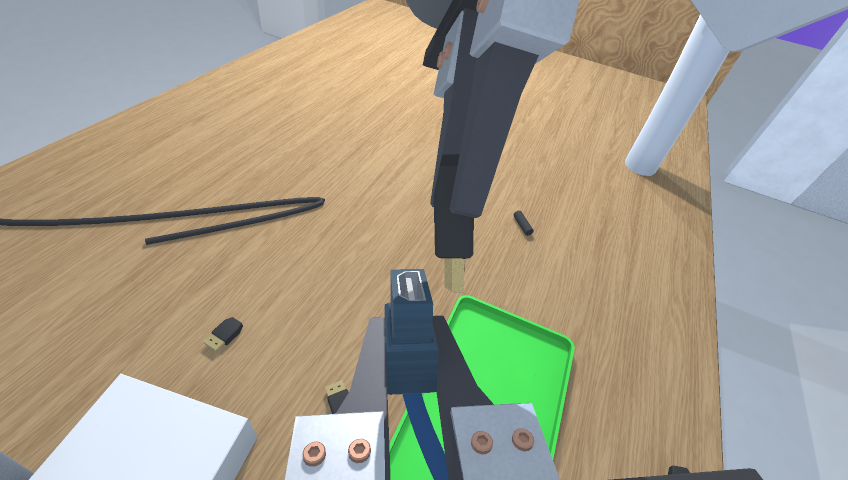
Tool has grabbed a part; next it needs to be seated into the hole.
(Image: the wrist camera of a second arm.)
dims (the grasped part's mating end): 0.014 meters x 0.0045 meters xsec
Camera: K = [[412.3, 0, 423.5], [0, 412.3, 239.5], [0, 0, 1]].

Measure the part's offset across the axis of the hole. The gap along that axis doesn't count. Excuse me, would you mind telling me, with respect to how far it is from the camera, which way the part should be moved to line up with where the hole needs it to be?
Nearer the camera
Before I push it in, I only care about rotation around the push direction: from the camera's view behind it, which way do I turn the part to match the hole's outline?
Counterclockwise
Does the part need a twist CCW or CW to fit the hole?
It needs a 12° twist CCW.
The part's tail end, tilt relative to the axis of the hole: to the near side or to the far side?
Near side
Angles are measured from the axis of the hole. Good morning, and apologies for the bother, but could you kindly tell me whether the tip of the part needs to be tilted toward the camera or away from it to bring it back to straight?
Toward
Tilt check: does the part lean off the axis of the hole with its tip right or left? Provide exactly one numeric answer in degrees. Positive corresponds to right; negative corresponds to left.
4
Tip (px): (454, 278)
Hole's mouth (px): (410, 285)
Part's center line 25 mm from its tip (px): (454, 178)
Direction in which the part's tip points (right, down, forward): [0.03, 0.92, 0.39]
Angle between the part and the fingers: 22°
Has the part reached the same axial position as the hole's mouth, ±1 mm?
Yes
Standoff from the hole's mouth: 0.9 mm
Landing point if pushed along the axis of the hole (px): (454, 281)
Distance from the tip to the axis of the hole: 11.2 mm
